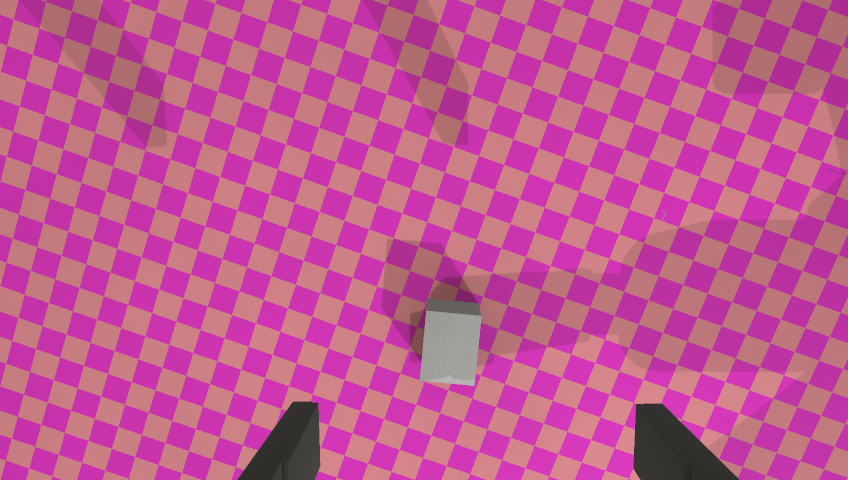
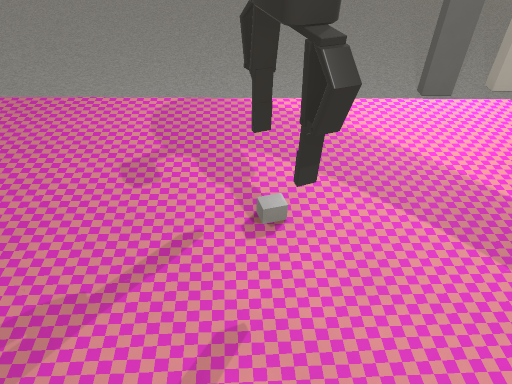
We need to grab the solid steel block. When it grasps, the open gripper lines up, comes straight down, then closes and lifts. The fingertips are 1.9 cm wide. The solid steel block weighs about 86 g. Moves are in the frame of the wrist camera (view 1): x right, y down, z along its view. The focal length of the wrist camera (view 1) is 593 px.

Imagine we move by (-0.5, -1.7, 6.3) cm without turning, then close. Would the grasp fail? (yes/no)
no

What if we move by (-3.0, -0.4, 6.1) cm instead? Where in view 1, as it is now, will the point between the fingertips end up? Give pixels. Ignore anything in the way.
(384, 372)
